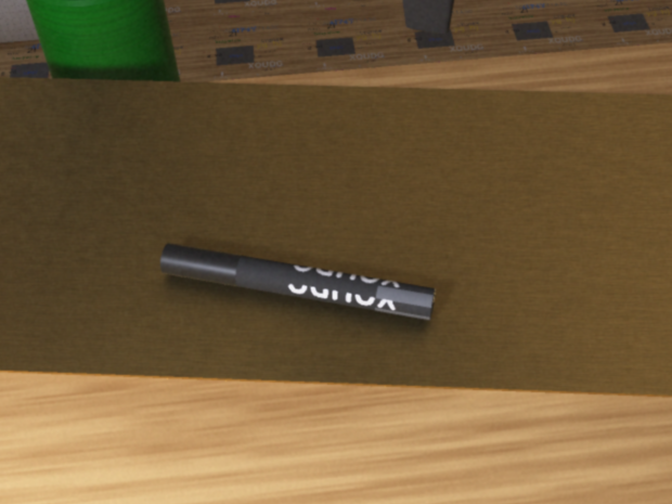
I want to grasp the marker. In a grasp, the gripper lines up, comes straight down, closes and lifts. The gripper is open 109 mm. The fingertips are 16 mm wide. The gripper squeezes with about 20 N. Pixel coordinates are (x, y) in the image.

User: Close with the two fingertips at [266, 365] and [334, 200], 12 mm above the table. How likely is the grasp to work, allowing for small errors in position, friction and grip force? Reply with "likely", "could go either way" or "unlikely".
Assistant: could go either way
